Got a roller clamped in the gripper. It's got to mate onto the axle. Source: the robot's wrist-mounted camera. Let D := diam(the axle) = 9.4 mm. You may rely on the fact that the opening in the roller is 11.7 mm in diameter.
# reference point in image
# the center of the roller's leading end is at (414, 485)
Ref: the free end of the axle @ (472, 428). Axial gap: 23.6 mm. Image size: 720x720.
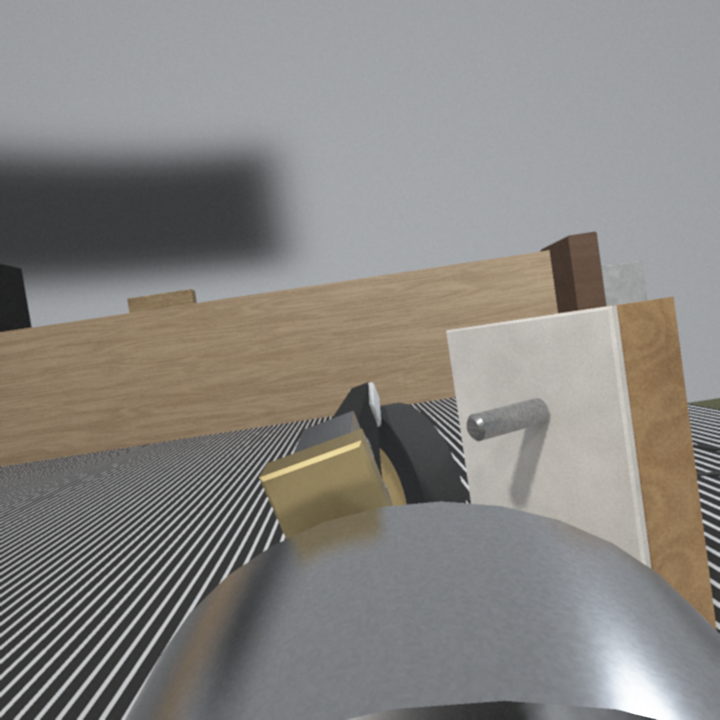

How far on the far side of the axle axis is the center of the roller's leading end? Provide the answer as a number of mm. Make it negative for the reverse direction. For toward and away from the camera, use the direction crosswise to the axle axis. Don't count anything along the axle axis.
7
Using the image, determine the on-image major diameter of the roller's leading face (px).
177
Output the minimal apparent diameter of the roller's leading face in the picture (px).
84
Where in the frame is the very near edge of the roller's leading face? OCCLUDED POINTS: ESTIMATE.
(461, 475)
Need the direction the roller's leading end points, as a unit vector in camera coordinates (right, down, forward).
[0.88, -0.14, 0.44]
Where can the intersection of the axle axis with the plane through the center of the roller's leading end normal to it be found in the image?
(413, 444)
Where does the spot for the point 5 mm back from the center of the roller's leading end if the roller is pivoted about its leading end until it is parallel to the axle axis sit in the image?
(401, 489)
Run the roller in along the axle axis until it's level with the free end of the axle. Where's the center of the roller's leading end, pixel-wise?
(472, 467)
